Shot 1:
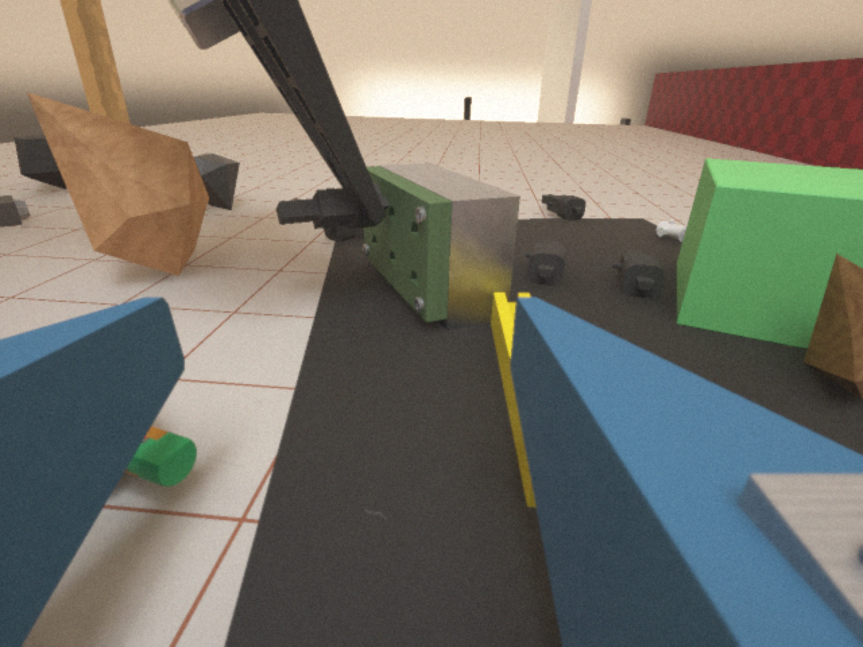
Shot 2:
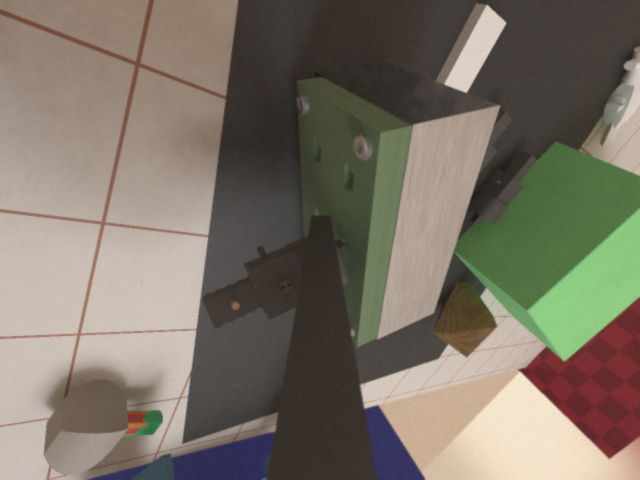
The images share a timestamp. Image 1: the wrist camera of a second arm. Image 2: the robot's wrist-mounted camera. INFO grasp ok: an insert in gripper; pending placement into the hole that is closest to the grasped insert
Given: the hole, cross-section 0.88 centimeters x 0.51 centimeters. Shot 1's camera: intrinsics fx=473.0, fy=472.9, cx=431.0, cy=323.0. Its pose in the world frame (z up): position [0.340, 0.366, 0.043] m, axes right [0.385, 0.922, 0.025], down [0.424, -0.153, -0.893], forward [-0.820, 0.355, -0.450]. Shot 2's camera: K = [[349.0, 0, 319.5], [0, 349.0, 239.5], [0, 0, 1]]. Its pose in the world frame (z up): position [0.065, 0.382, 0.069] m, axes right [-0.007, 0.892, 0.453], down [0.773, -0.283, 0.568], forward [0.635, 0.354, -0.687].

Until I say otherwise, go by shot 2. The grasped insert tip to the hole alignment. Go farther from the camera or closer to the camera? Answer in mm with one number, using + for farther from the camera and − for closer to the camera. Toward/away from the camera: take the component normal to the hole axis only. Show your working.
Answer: Shot 2: tip at (346, 250), hole at (344, 250)
Shot 1: tip at (386, 204), hole at (391, 212)
Let g be the gap along the axis, d the offset away from shot 2's camera, and s the offset downward in shot 2
s ≈ 0.2 mm
In shot 2 it looks -0.4 mm out along the axis: 0.92 g + 0.4 d = -0.4
In shot 1 it looks -3.9 mm across the axis (down is positive): 0.85 d - 0.53 s = -3.9
Solving: g = 1.5 mm, d = -4.5 mm
So: 4.5
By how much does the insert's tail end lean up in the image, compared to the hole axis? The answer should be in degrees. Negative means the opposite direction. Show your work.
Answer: Tip at (346, 250)
30 mm back along its center line: (260, 288)
If it were straight, that would be at (258, 280)
The difference has a component of 8.3 px down in the image
At about 3.35 px/mm, that's 8.3 / 3.35 = 2.5 mm
Its tail end leans asin(2.5 / 30) = 5° that way, so its tip points up in the image
So: -5
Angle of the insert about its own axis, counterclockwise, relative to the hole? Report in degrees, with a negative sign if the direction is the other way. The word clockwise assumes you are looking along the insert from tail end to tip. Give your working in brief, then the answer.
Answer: Across its tip, its midline runs from (342, 239) to (349, 260)
Matched to the hole, that would run from (345, 242) to (346, 258)
So it's rolled about 32° counterclockwise
So: 32
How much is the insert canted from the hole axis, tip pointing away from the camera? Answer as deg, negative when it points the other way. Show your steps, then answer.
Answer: Tip at (346, 250)
30 mm back along its center line: (260, 288)
If it were straight, that would be at (258, 280)
The difference has a component of 1.1 px farther from the camera
At about 0.51 px/mm, that's 1.1 / 0.51 = 2.2 mm
Its tail end leans asin(2.2 / 30) = 4° that way, so its tip points closer to the camera
So: -4
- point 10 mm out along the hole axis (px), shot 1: (369, 214)
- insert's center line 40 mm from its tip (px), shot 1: (295, 211)
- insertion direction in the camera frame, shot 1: [0.92, -0.16, 0.37]
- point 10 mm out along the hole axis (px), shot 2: (318, 259)
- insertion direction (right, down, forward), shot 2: [0.89, -0.29, 0.35]
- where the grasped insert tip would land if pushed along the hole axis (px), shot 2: (350, 248)
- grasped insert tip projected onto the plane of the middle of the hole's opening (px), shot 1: (389, 203)
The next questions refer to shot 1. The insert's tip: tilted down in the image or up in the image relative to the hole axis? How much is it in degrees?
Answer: up, 1°
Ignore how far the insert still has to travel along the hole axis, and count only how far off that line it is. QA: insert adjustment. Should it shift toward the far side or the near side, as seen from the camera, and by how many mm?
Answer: Near side, 2.2 mm
